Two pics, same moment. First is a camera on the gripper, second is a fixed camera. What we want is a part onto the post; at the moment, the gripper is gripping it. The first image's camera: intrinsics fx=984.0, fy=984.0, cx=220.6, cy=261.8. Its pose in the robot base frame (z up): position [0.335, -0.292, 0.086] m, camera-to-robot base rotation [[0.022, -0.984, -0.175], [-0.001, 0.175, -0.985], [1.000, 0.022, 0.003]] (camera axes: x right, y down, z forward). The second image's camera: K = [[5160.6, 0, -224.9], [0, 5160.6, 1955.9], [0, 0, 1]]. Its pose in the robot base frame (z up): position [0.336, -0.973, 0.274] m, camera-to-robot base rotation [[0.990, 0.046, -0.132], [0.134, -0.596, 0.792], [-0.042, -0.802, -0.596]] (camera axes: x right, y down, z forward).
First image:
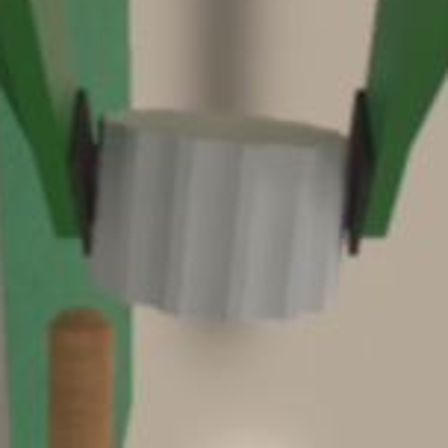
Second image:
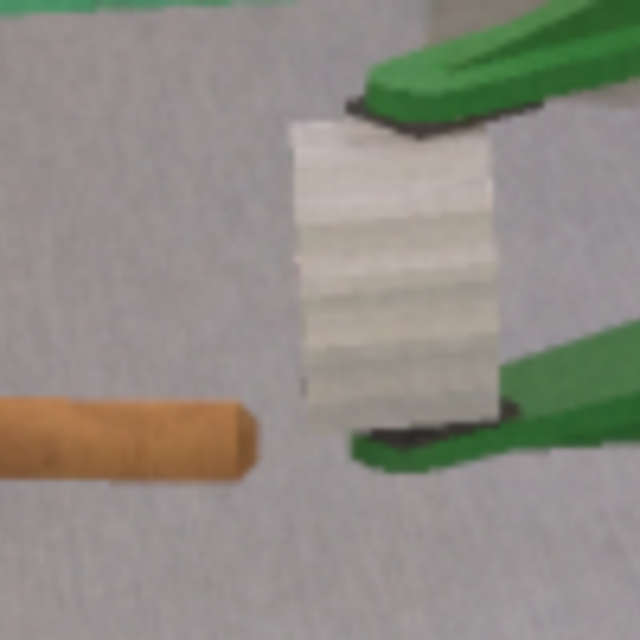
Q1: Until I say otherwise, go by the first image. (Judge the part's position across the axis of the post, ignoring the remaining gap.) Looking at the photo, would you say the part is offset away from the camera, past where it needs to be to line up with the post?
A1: No
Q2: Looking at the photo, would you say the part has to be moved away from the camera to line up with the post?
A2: Yes
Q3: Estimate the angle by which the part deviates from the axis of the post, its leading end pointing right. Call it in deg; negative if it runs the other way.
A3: -4
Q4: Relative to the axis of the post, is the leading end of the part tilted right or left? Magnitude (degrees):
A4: left, 4°
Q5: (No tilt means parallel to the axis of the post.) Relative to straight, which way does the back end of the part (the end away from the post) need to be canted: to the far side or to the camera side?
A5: Far side
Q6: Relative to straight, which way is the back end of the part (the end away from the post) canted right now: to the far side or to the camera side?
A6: Camera side
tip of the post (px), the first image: [79, 309]
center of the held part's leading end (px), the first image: [212, 282]
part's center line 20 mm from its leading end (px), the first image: [227, 128]
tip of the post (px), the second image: [257, 443]
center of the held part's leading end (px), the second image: [299, 281]
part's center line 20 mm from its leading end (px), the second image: [486, 264]
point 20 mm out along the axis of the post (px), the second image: [440, 446]
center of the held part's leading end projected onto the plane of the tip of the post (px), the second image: [260, 280]
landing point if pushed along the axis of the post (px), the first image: [211, 314]
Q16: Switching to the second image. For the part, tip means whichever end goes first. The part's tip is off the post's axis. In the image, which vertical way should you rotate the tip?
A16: Up
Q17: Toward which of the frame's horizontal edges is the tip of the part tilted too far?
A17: Toward the bottom edge
